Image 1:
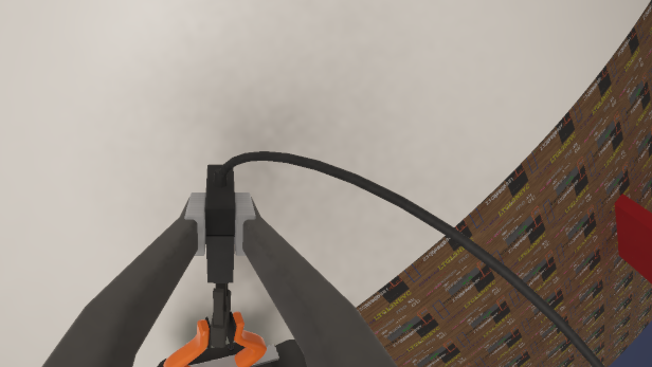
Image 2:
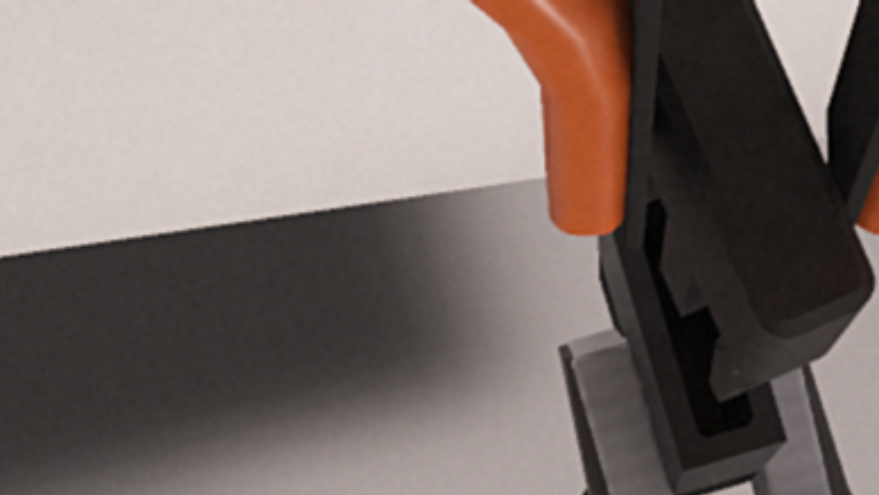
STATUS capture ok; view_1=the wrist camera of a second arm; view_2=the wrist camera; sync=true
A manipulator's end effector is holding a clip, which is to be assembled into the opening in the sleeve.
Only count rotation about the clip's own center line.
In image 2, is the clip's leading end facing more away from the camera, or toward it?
Away
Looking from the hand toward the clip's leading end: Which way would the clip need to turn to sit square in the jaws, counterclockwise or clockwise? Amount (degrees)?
Clockwise, 24 degrees
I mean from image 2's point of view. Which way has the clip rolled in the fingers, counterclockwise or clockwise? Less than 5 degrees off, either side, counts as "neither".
Counterclockwise
